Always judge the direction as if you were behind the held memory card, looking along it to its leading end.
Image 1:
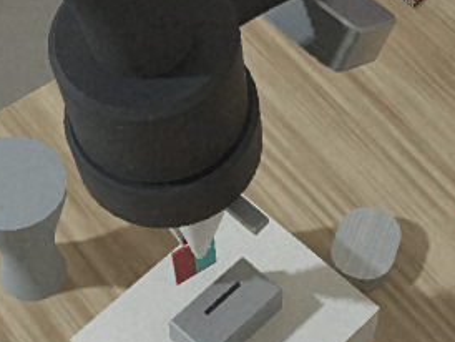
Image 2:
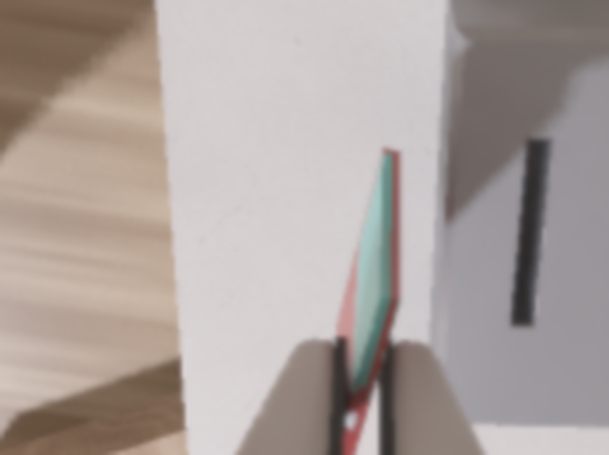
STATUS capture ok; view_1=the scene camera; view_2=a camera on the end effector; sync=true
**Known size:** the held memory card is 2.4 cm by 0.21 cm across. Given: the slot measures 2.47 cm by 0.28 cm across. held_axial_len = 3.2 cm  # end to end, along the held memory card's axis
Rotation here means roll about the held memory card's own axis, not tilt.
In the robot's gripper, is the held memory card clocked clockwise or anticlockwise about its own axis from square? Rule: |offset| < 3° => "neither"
Clockwise
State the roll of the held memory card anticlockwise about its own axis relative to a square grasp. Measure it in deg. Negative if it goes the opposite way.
-12.2
